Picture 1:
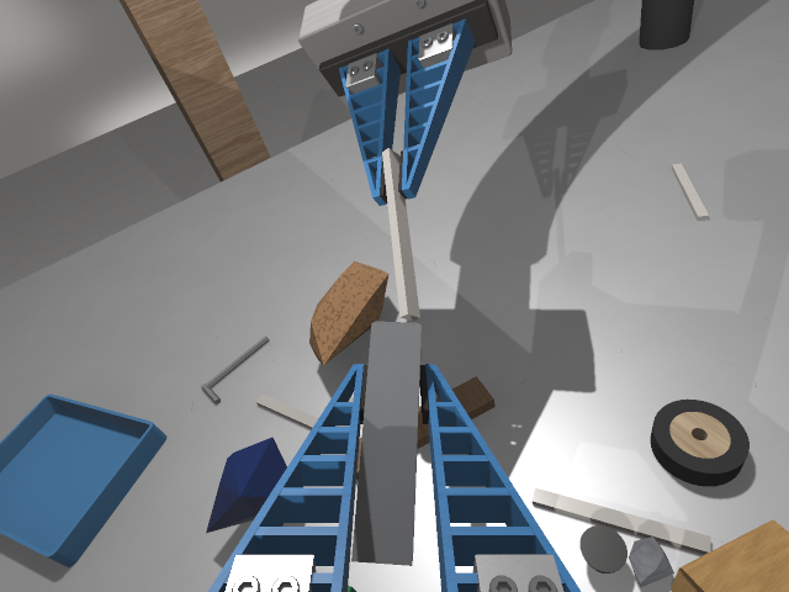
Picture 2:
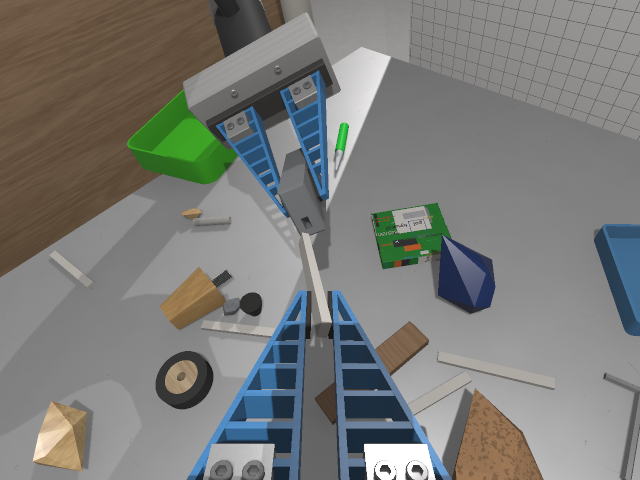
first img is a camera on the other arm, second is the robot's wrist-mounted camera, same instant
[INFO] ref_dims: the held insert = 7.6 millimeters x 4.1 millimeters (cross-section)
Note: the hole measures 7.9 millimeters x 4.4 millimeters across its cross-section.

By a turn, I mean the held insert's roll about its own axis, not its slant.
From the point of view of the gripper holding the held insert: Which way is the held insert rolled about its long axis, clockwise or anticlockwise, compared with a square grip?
Clockwise
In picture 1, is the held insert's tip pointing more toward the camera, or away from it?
Toward
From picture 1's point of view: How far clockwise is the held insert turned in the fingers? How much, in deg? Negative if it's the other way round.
-15
